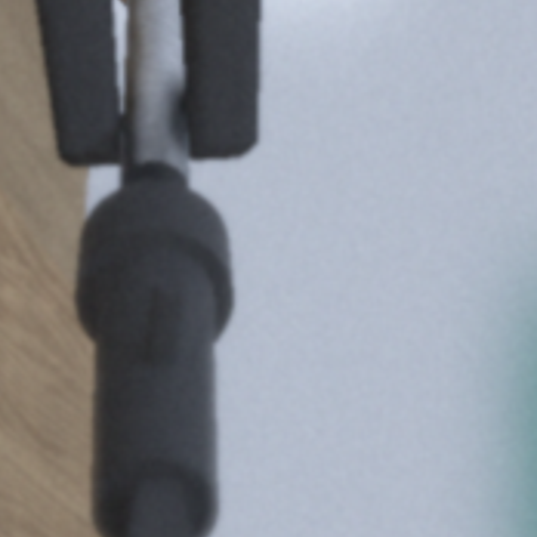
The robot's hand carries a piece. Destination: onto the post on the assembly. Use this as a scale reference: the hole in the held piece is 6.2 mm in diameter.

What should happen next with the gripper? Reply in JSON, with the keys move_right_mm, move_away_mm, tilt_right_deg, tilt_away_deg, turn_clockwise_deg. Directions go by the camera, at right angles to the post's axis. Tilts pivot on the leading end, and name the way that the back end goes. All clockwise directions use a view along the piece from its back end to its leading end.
{"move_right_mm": 0.0, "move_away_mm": 0.0, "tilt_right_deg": 0, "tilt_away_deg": 0, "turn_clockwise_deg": 0}
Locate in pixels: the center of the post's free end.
(154, 192)
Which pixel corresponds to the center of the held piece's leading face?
(154, 246)
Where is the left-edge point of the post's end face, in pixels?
(118, 192)
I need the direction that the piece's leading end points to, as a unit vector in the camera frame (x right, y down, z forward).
[-0.03, -0.44, 0.90]
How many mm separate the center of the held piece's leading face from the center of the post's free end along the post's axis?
9.4 mm
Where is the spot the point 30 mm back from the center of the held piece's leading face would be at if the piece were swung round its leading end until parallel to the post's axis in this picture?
(154, 477)
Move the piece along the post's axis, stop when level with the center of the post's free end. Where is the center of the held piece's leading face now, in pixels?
(154, 192)
